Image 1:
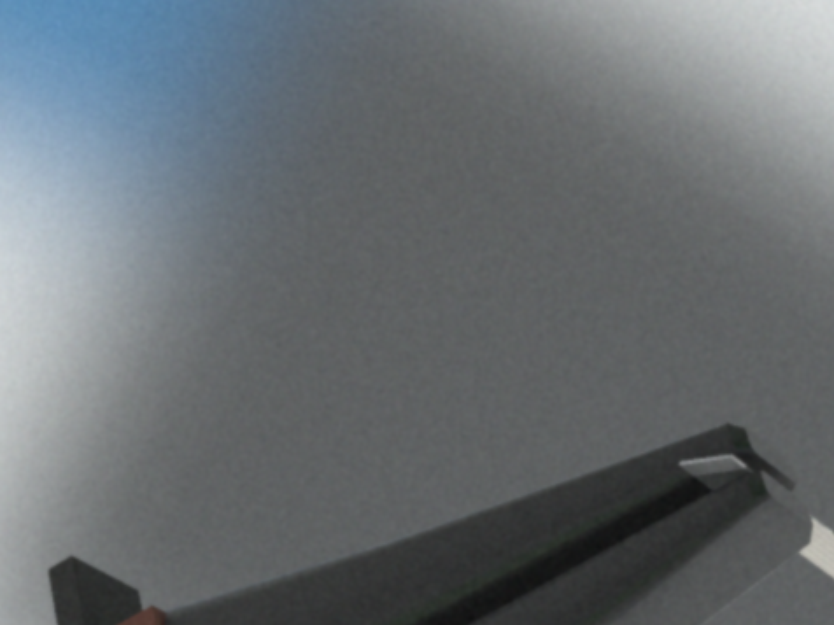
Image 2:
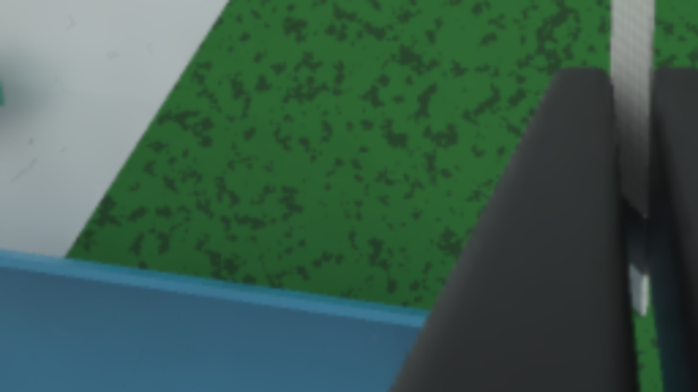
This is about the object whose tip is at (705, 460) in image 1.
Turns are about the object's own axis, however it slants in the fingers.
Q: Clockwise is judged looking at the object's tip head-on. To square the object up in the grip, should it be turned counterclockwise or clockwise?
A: Counterclockwise
